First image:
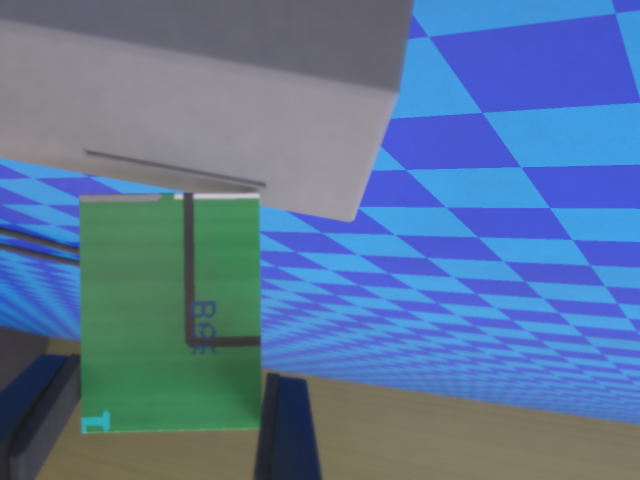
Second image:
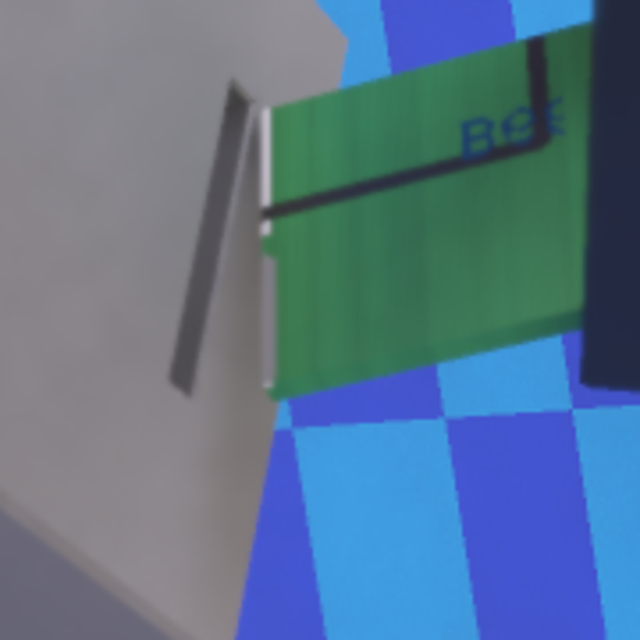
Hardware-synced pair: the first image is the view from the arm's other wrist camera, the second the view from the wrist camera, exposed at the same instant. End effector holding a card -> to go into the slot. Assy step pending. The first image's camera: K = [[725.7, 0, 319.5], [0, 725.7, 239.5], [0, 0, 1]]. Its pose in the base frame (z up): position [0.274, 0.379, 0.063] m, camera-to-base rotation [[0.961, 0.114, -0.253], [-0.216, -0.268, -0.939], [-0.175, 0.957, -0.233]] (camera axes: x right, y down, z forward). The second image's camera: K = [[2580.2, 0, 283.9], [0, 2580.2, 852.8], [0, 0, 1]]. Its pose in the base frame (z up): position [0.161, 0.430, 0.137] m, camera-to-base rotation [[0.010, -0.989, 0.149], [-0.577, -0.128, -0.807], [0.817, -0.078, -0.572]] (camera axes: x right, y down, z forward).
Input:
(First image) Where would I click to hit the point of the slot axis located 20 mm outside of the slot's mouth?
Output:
[138, 316]

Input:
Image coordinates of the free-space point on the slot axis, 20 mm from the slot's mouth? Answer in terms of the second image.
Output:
[462, 170]

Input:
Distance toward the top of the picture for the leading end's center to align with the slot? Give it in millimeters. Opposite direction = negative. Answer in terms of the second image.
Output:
2

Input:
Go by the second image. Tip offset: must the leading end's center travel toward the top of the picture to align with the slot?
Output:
yes

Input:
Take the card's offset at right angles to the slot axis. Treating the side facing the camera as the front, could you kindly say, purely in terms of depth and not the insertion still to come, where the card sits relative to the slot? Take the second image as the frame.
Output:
Behind it

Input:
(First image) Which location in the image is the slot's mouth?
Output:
[173, 169]

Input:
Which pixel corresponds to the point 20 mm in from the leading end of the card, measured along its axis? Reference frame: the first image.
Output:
[172, 340]

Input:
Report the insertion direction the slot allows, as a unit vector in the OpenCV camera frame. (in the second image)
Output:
[-0.82, 0.08, 0.57]

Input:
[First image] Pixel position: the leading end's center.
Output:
[170, 193]

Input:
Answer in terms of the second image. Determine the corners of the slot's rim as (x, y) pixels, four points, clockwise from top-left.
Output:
[232, 81], [253, 103], [193, 399], [171, 379]

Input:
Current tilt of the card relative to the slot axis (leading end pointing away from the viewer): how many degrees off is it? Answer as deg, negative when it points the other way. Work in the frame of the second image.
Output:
-17

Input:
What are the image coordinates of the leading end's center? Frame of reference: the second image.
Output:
[265, 253]

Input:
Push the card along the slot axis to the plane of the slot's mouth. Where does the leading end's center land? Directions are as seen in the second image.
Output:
[234, 261]

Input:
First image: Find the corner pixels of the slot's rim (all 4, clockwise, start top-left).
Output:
[80, 149], [264, 183], [264, 188], [86, 156]

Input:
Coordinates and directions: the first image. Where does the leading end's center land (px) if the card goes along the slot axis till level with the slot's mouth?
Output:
[175, 175]

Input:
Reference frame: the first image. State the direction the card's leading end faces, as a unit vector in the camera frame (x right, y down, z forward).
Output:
[-0.01, -1.00, 0.00]

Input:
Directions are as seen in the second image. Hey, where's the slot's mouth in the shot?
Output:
[213, 237]

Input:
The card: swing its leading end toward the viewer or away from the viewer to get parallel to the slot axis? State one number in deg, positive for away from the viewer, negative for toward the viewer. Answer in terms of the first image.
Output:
11
